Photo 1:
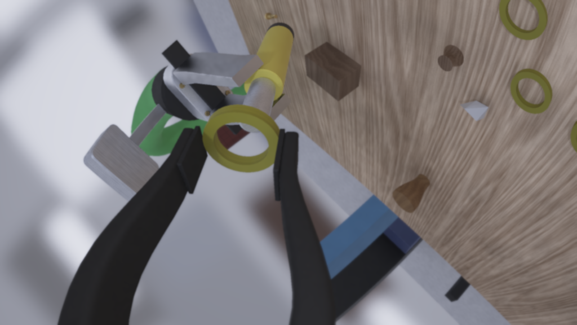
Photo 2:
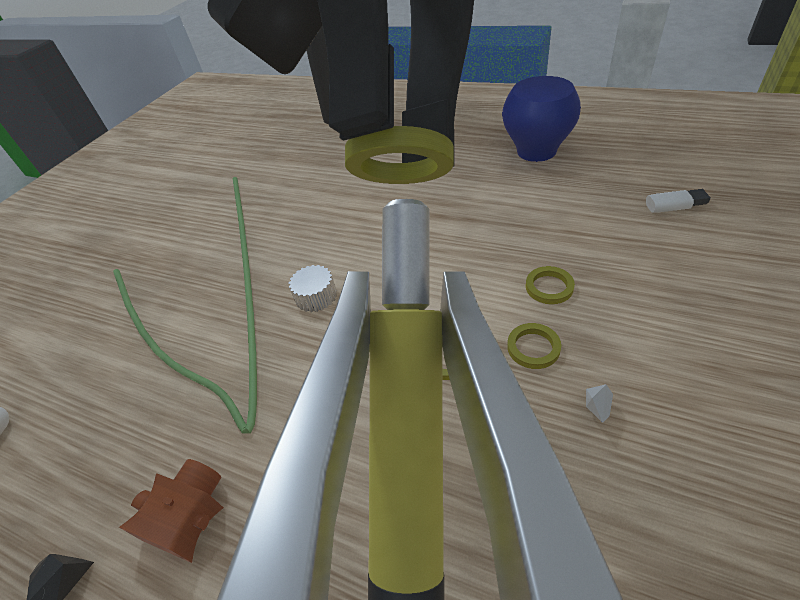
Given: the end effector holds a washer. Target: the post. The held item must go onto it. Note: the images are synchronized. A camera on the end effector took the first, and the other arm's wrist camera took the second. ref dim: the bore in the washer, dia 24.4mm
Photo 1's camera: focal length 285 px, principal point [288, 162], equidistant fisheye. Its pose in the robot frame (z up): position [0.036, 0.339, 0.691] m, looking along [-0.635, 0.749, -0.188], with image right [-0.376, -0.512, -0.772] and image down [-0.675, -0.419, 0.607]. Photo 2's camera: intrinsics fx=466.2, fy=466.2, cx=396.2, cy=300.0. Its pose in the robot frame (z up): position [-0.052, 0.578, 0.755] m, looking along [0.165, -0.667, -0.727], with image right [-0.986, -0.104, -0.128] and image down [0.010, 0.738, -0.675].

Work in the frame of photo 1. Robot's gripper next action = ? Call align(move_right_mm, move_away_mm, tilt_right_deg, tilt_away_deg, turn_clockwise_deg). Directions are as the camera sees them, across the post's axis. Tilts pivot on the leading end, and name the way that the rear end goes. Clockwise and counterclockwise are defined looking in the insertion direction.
align(2.1, 0.8, 0, 0, 0)
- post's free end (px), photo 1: [252, 123]
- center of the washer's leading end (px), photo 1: [243, 136]
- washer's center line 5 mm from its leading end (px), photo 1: [241, 143]
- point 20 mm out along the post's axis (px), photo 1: [243, 152]
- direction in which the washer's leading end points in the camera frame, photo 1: [0.09, -0.71, 0.70]
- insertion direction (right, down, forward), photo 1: [0.09, -0.71, 0.70]
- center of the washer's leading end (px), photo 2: [399, 167]
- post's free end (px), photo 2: [405, 203]
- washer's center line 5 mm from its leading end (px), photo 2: [399, 152]
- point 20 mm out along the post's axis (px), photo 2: [405, 142]
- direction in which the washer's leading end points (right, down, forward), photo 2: [0.00, 1.00, -0.06]
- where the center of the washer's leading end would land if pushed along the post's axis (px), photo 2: [399, 202]
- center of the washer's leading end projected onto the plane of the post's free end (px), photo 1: [248, 120]

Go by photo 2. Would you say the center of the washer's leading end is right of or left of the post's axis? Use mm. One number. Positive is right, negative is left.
-2.1

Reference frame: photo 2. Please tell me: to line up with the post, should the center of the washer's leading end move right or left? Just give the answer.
right
